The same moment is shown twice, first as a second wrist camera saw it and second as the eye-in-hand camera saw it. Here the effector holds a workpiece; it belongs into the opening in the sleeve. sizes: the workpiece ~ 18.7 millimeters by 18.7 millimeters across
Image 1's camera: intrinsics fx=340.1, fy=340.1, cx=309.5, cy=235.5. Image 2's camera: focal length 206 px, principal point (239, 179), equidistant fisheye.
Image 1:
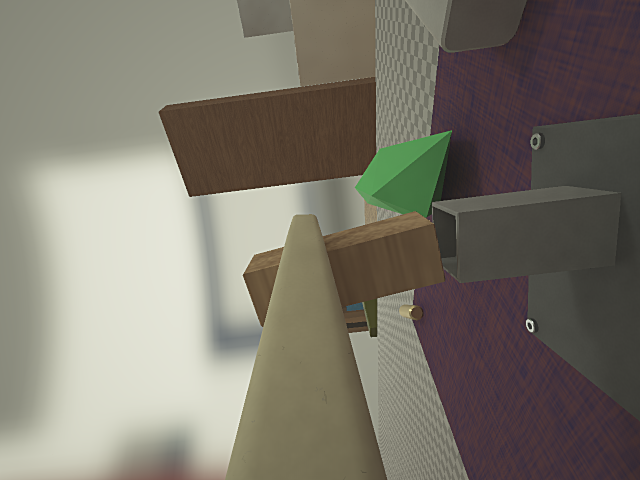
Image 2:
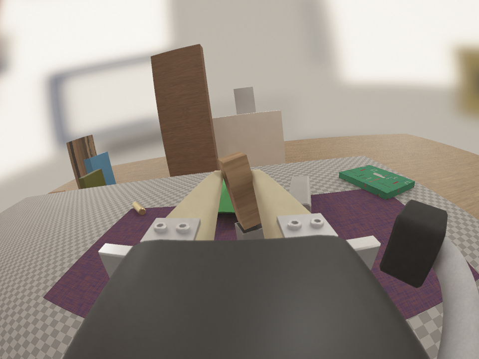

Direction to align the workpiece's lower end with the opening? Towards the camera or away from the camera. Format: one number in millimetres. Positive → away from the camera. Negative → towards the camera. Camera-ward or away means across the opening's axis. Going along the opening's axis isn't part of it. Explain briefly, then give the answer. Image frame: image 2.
Image 2: leading end at (251, 221), opening at (250, 225)
Image 1: leading end at (430, 243), opening at (444, 239)
Let g be the gap along the axis, d the offset away from image 2's camera, and s the offset to the right in image 2
s ≈ 1.1 mm
In image 2 it looks 3.2 mm out along the axis: 0.85 g + 0.52 d = 3.2
In image 1 it looks 0.8 mm across the axis (down is positive): -0.58 d - 0.81 s = 0.8
Solving: g = 5.5 mm, d = -2.9 mm
Answer: +2.9
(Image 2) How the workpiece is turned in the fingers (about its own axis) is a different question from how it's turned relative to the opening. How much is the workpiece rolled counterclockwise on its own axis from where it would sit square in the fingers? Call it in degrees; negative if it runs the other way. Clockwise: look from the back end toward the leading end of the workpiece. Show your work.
Across its leading end, its midline runs from (241, 225) to (260, 217)
Square in the fingers, that would run from (241, 223) to (261, 218)
So it's rolled about 17° counterclockwise
Answer: +17
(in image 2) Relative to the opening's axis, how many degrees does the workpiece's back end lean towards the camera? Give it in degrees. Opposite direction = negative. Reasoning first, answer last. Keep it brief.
If it were straight, the workpiece would be seen about 59° from end-on
It's seen about 58° from end-on
Its back end leans 59 - 58 = 1° towards the camera, so its leading end points away from the camera
Answer: +1
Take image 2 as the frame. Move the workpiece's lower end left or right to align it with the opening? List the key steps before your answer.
Leading end at (251, 221), opening at (250, 225)
Gap along the axis ≈ 5.5 mm
Pushed straight in, it lands at (251, 226)
Its miss has a component of 1.3 px right
Scale that way ≈ 1.13 px/mm
Offset = 1.3 / 1.13 = 1.2 mm
Answer: Left
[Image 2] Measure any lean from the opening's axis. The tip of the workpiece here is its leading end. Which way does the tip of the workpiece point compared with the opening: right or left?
Right
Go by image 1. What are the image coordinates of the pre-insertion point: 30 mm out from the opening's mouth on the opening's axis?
(353, 250)
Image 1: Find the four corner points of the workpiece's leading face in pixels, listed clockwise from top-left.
(417, 212), (434, 224), (445, 279), (427, 259)
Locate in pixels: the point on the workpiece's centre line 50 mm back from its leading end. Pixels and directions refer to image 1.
(282, 282)
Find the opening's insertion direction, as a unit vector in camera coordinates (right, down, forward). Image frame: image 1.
[0.99, -0.12, -0.03]
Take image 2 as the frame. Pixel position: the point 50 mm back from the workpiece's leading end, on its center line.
(234, 167)
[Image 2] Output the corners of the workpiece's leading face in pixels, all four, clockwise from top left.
(238, 220), (256, 213), (264, 221), (245, 230)
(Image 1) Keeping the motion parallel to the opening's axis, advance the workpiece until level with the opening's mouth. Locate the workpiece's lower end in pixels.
(447, 241)
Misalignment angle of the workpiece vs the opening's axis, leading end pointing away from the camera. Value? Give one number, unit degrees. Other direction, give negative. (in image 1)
-4
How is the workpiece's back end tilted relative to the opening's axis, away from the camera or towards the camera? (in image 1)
Away
